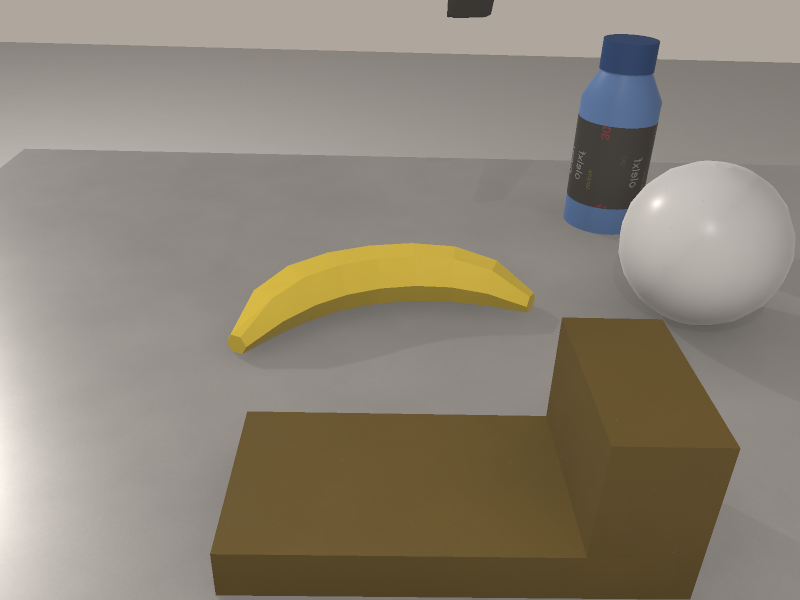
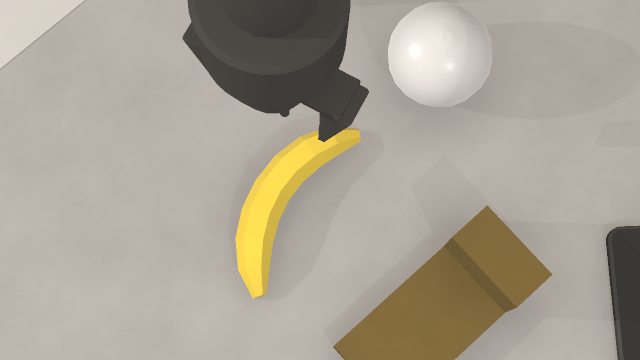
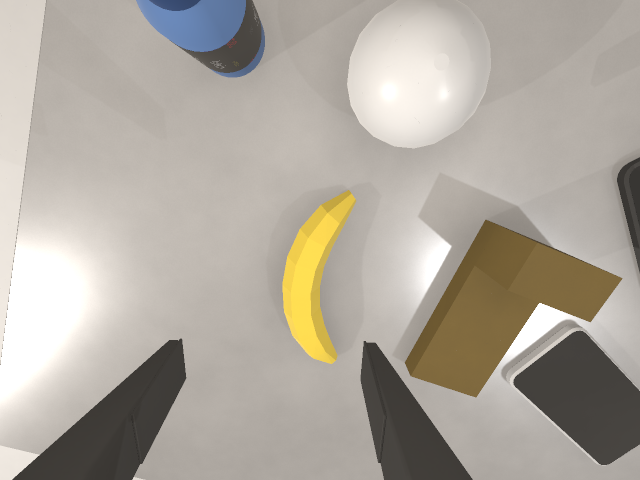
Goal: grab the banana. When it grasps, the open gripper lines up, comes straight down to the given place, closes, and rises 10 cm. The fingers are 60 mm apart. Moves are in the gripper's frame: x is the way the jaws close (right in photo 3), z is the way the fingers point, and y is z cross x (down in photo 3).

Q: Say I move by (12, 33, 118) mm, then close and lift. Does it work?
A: Yes.

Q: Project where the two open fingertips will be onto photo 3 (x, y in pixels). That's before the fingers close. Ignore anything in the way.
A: (266, 290) and (349, 292)

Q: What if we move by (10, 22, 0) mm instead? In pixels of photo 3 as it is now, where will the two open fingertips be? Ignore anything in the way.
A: (217, 411) and (383, 412)

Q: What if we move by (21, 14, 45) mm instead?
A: (265, 323) and (388, 324)
